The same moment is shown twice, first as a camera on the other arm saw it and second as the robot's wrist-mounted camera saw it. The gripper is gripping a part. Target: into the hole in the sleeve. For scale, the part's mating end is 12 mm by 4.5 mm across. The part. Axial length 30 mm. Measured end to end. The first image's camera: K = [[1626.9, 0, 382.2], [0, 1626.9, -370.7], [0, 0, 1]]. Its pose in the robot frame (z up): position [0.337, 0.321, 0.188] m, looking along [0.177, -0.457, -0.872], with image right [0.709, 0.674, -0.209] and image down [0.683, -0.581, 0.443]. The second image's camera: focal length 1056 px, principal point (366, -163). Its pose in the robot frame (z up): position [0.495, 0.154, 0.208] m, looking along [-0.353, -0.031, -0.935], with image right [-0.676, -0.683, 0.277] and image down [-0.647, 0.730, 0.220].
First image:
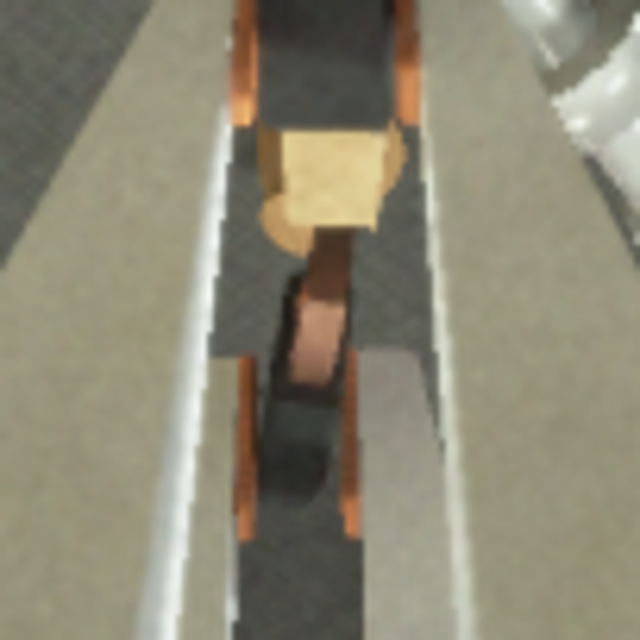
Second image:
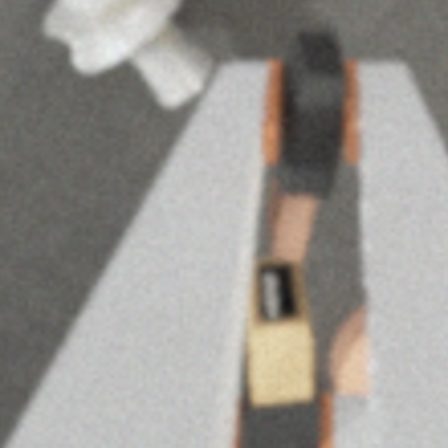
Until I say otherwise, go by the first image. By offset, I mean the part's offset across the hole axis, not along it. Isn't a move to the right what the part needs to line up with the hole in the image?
Yes

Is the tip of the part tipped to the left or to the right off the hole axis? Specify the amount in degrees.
Right, 11°

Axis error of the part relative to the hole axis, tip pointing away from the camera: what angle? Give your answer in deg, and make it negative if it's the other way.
-2

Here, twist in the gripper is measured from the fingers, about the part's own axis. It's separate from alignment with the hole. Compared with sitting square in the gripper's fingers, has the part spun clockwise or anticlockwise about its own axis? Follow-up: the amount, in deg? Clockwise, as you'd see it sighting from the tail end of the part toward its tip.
Anticlockwise, 7°

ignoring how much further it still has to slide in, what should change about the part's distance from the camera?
make it farther
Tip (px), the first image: (331, 258)
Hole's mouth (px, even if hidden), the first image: (340, 169)
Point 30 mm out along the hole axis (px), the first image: (350, 376)
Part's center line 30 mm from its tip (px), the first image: (289, 450)
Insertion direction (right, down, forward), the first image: [-0.03, -0.91, -0.42]
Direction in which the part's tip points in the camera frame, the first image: [0.17, -0.89, -0.43]
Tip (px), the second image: (284, 235)
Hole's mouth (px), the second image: (277, 290)
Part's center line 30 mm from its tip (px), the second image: (322, 53)
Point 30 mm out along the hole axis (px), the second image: (273, 114)
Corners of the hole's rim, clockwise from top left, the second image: (259, 266), (289, 263), (295, 316), (263, 319)
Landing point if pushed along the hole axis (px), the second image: (285, 297)
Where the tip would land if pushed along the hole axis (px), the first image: (327, 180)
